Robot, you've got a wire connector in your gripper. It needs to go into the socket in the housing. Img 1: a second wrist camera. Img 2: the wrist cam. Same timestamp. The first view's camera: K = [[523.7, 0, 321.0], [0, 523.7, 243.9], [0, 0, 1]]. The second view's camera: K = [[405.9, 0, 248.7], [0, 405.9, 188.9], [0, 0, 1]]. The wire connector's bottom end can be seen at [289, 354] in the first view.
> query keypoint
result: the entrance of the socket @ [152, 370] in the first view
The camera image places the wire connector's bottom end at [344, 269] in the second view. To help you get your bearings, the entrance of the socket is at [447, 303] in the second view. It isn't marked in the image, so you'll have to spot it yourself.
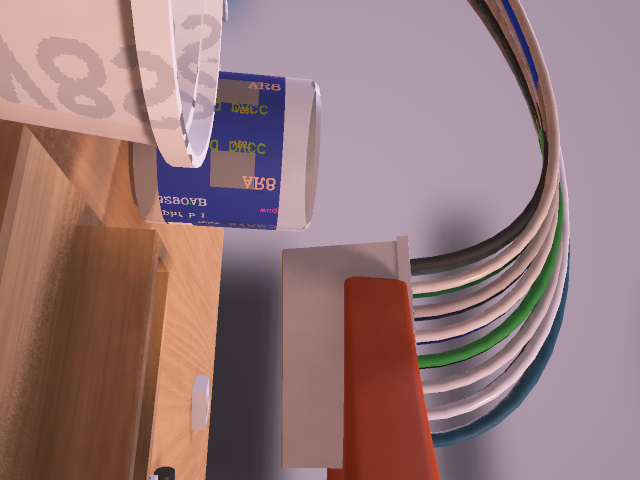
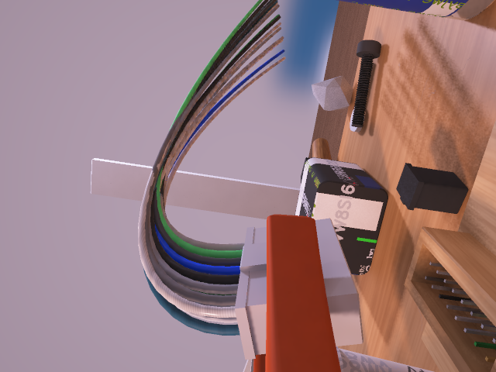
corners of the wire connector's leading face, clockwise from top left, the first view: [281, 249], [295, 264], [296, 461], [280, 468]
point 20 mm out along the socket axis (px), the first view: [271, 373]
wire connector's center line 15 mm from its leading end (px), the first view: [372, 351]
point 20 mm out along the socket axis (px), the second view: [359, 290]
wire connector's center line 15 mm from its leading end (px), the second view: [279, 278]
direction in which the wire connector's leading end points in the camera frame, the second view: [0.98, -0.15, -0.10]
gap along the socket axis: 23.1 mm
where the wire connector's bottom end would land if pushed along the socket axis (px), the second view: [444, 284]
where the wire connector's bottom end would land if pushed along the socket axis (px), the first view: [157, 350]
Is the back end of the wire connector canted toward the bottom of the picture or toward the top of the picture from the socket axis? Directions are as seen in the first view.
up
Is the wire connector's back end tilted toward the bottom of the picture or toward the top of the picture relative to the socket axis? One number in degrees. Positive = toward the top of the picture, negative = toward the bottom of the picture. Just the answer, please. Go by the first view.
3
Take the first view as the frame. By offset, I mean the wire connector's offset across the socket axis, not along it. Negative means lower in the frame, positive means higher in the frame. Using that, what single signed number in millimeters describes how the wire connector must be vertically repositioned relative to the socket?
-3.3 mm
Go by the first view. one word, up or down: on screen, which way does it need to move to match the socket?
down
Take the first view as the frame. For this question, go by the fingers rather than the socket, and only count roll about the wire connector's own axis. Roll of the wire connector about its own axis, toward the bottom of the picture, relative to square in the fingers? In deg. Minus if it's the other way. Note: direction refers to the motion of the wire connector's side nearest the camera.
28
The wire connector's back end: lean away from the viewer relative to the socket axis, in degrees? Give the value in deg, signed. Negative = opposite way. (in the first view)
-18
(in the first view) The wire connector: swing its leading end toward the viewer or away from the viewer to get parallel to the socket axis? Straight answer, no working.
toward
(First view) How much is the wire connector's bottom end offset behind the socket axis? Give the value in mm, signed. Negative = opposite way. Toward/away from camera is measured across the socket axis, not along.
2.9
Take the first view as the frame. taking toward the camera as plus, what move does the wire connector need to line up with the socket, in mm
+2.9 mm
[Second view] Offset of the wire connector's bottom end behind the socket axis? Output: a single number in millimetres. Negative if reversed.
1.8
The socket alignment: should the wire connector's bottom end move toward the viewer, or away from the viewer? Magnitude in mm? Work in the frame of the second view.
1.8 mm toward
